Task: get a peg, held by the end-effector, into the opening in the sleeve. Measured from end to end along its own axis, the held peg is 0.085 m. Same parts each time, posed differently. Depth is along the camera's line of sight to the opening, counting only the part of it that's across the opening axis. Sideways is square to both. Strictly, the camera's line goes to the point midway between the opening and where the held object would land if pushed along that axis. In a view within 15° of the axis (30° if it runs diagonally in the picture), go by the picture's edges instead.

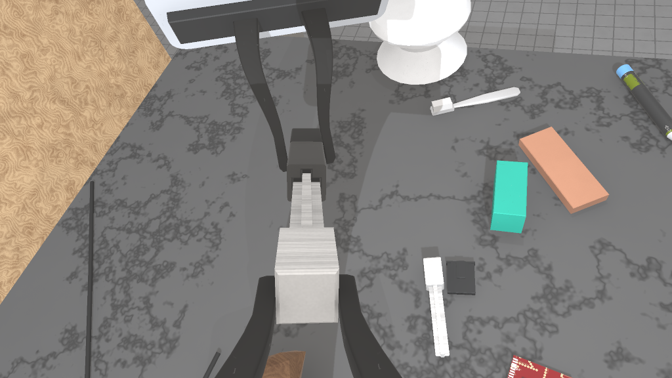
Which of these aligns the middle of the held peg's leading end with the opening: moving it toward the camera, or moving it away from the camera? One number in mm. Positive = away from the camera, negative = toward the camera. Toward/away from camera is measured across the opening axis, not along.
0.0
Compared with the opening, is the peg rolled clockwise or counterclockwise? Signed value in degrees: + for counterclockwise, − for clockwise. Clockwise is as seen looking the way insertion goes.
0.0
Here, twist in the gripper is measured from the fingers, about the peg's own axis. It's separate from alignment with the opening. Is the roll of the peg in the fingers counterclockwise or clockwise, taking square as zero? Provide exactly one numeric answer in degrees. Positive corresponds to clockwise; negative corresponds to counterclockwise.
0.0
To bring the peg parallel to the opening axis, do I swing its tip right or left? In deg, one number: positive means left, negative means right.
0.0
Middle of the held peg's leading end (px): x=306, y=185
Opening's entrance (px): x=306, y=183
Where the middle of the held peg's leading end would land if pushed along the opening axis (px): x=306, y=183
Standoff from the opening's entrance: 2.8 mm

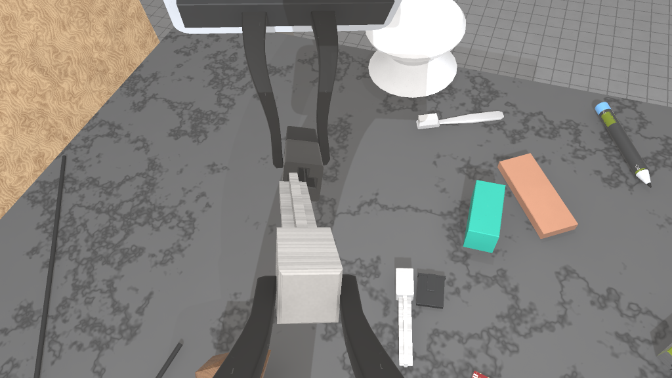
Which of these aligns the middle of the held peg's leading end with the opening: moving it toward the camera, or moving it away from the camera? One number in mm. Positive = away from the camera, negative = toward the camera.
+0.2
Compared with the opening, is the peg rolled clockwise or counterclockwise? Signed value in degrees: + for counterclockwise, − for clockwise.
+4.2
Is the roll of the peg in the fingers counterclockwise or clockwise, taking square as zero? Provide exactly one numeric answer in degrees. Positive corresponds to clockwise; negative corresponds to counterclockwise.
+2.9
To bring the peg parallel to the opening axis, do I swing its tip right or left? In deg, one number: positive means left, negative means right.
-3.0
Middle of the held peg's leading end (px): x=292, y=184
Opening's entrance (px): x=302, y=182
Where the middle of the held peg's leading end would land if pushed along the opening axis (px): x=292, y=181
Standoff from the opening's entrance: 3.9 mm

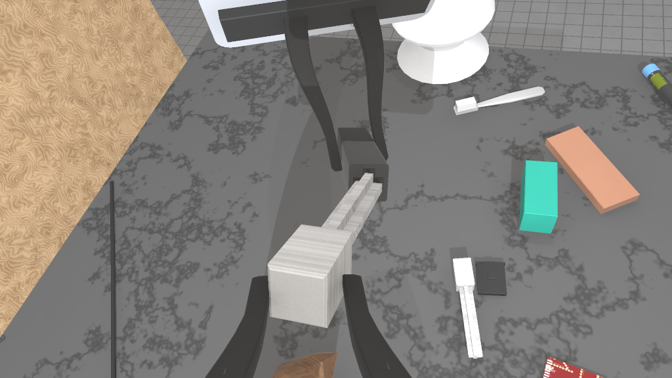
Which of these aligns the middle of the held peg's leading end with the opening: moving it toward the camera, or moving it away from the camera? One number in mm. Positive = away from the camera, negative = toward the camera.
-0.1
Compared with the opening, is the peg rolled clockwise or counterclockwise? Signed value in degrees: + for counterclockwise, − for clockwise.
0.0
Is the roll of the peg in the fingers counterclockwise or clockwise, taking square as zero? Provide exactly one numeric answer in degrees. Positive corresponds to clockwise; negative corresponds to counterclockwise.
-0.2
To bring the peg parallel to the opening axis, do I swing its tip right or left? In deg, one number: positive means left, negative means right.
+18.6
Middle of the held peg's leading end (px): x=369, y=185
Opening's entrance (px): x=368, y=183
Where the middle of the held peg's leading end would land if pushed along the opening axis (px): x=368, y=183
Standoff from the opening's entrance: 2.7 mm

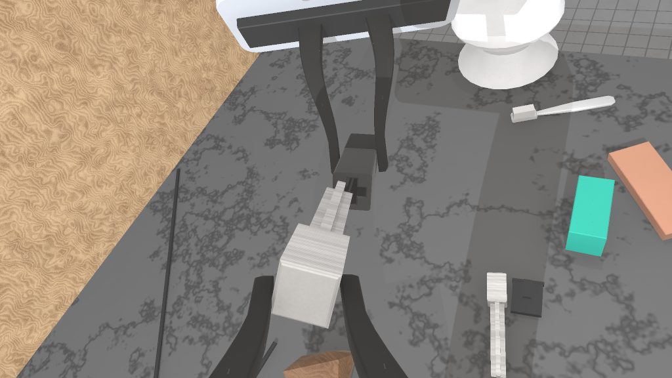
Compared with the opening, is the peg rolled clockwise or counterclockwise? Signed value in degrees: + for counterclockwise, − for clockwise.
-11.1
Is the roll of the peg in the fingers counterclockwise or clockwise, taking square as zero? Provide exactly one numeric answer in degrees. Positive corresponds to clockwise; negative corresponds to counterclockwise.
+12.0
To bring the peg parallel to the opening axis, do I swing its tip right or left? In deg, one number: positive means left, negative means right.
-0.2
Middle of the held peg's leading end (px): x=339, y=193
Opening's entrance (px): x=351, y=191
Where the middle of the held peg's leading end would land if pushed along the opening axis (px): x=340, y=190
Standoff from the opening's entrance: 3.2 mm

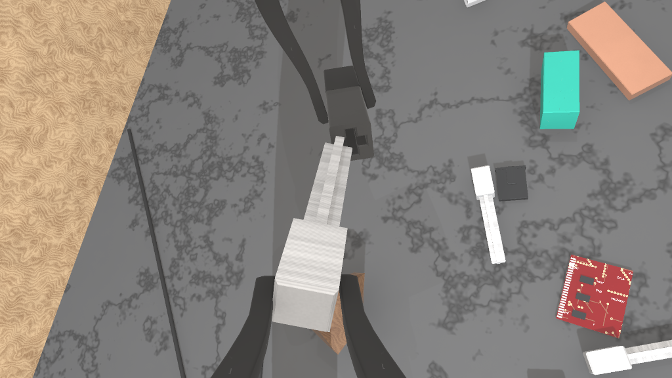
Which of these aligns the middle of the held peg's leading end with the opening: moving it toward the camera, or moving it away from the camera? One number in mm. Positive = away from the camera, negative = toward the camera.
-0.5
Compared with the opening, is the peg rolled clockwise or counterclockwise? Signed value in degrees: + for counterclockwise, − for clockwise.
-16.6
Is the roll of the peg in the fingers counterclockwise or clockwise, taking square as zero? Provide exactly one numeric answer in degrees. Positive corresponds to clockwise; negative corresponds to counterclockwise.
+6.8
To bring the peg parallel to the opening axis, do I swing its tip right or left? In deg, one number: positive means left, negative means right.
+9.4
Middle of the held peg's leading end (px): x=338, y=148
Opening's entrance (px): x=352, y=142
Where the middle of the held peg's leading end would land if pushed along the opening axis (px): x=338, y=145
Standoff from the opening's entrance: 2.1 mm

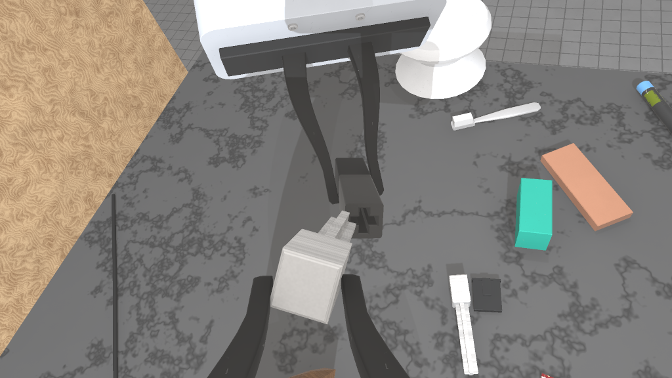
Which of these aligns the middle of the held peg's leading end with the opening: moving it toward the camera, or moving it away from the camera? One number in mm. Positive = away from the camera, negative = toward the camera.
+2.3
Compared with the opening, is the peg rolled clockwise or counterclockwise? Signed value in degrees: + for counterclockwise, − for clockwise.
-13.3
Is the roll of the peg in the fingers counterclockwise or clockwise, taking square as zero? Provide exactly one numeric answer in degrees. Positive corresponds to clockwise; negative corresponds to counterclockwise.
+14.6
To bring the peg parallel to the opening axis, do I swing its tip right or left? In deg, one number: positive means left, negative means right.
+7.5
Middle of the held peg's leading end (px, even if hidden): x=342, y=223
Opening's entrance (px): x=363, y=221
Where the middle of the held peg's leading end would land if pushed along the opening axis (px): x=342, y=221
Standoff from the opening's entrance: 2.4 mm

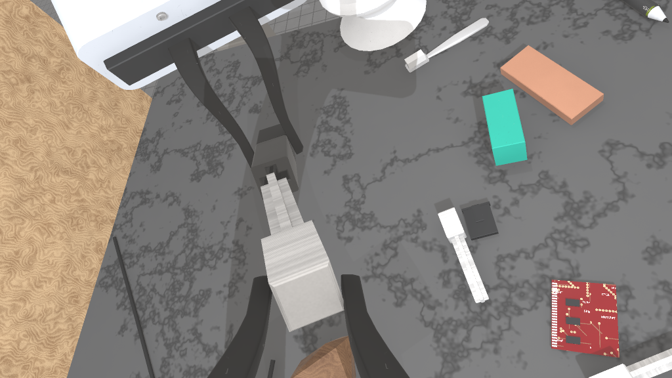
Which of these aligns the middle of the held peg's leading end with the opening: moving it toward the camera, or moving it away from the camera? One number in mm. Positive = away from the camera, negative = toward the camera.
+0.2
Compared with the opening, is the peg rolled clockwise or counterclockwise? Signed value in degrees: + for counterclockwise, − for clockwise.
+0.1
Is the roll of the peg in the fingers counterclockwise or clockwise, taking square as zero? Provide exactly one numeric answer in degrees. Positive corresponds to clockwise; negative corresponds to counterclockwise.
-17.8
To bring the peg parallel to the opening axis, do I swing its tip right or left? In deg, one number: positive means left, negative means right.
-6.7
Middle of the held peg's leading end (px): x=274, y=185
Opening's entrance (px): x=275, y=179
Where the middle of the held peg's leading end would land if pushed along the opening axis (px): x=274, y=178
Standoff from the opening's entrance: 8.4 mm
